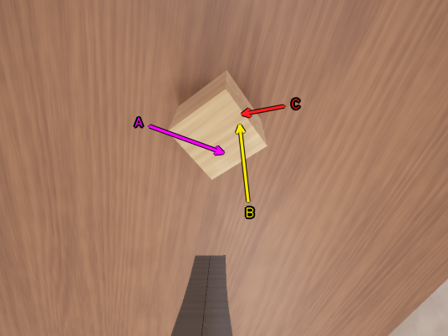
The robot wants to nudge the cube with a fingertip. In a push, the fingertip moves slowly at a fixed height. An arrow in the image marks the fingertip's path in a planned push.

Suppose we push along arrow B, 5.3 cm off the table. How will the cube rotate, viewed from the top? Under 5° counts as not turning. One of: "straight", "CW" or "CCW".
CCW
